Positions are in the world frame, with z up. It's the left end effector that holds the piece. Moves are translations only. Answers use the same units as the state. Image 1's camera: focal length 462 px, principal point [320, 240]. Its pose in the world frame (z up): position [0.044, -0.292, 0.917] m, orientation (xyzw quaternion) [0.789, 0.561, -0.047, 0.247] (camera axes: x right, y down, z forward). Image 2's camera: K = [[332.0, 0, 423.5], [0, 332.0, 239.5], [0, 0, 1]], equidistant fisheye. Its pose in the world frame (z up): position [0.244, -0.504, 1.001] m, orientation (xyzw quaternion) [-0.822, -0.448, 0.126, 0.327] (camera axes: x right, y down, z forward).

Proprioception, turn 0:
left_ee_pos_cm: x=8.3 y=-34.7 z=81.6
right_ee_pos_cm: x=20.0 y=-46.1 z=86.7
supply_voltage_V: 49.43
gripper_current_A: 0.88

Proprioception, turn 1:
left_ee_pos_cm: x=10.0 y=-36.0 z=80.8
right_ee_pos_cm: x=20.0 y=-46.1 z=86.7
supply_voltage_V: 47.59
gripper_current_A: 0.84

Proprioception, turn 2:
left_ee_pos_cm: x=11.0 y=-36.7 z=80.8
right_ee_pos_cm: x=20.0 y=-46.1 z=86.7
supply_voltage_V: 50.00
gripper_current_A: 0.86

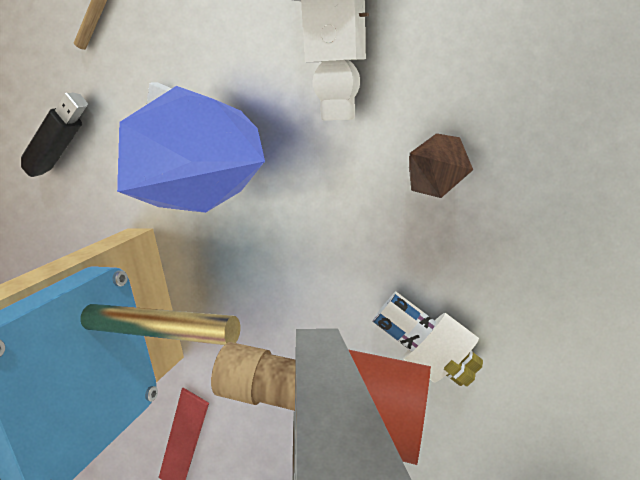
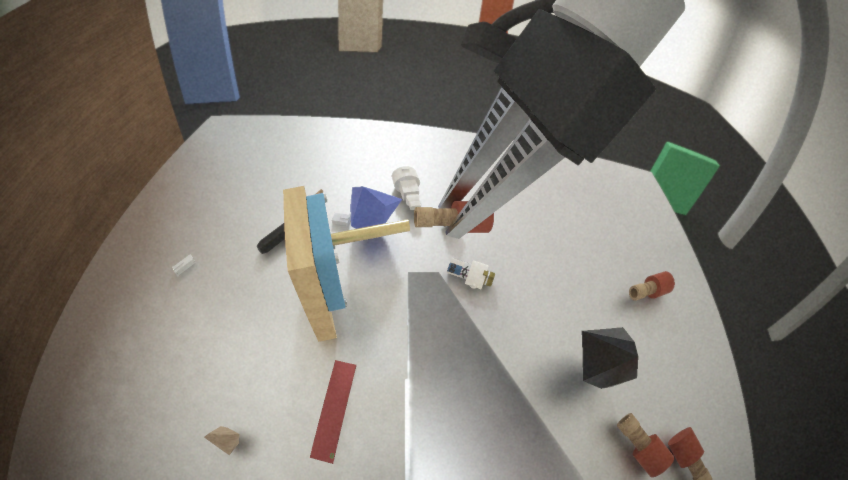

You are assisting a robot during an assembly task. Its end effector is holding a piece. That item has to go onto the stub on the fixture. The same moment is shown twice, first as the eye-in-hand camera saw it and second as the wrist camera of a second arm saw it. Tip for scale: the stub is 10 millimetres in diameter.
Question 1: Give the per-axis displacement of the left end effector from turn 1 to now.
x=1.0 y=-0.7 z=0.0
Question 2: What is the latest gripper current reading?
0.86 A
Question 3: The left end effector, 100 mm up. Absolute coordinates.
x=11.0 y=-36.7 z=90.8
